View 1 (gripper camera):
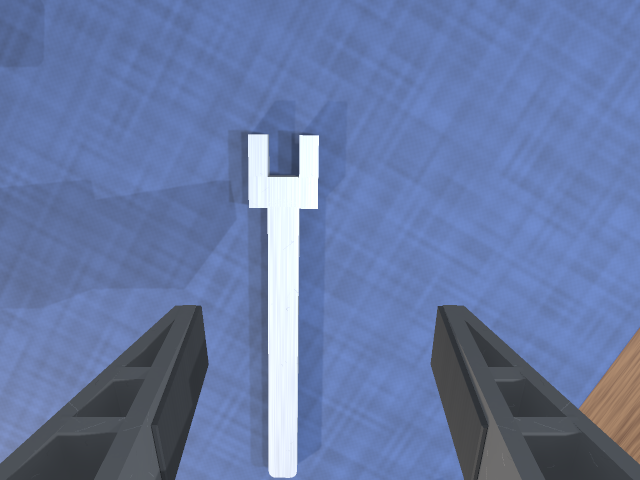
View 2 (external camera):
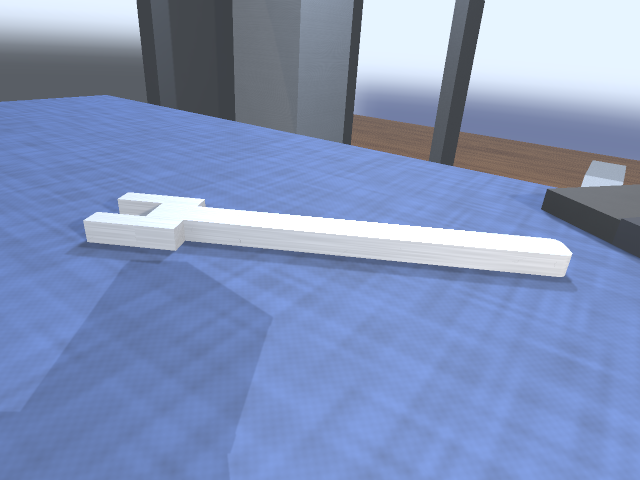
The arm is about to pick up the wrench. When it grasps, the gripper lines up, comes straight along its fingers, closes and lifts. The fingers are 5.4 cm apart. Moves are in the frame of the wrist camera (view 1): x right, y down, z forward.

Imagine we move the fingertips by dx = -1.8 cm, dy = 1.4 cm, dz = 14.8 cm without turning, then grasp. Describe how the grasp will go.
It's held firmly, and lifts cleanly.
